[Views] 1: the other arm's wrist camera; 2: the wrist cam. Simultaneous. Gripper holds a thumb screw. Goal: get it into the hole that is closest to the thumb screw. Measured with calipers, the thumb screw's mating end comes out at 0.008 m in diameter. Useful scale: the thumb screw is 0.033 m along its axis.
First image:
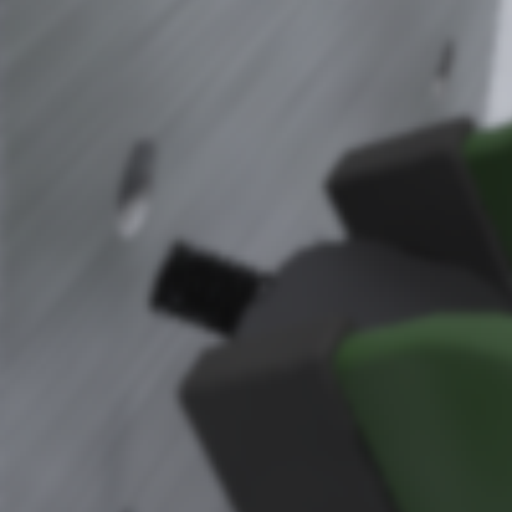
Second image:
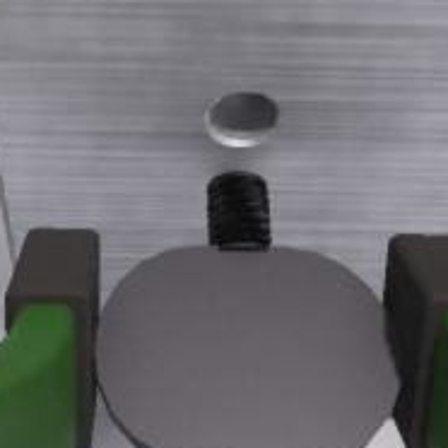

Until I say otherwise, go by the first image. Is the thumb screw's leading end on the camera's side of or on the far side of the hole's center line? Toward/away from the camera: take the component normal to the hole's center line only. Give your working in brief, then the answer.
The first image: tip at (164, 274), hole at (137, 186)
The second image: tip at (237, 185), hole at (244, 120)
Let g be the gap along the axis, d the offset away from the first image's camera, and s the offset downward in the first image
s ≈ 7.7 mm
In the first image it looks 4.3 mm out along the axis: 0.95 g + 0.31 d - 0.01 s = 4.3
In the second image it looks -1.7 mm across the axis (right is positive): 0.78 d - 0.63 s = -1.7
Solving: g = 3.3 mm, d = 4.0 mm
Answer: far side
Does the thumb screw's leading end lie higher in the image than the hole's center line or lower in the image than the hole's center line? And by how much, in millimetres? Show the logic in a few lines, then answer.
Tip at (164, 274), hole at (137, 186)
Gap along the axis ≈ 3.2 mm
Pushed straight in, it lands at (132, 267)
Its miss has a component of 80.6 px down in the image
Scale that way ≈ 10.46 px/mm
Offset = 80.6 / 10.46 = 7.7 mm
Answer: lower, 7.7 mm
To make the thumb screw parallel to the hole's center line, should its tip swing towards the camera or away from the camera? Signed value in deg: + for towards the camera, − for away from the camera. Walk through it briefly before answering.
Tip at (164, 274)
10 mm back along its center line: (262, 311)
If it were straight, that would be at (264, 297)
The difference has a component of 1.9 px away from the camera
At about 2.62 px/mm, that's 1.9 / 2.62 = 0.7 mm
Its rear end leans asin(0.7 / 10) = 4° that way, so its tip points towards the camera
Answer: -4
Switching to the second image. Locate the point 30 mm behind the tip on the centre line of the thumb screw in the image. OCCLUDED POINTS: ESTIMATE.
(249, 439)
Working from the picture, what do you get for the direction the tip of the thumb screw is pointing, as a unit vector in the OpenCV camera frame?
[0.01, -0.79, 0.62]
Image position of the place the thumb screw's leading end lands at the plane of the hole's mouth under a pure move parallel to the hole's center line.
(235, 165)
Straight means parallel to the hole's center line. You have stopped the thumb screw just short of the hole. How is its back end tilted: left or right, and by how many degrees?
Left, 2°
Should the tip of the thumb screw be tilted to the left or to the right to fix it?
The tip should be tilted to the left.
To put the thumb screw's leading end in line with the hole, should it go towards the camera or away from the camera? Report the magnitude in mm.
towards, 8.6 mm
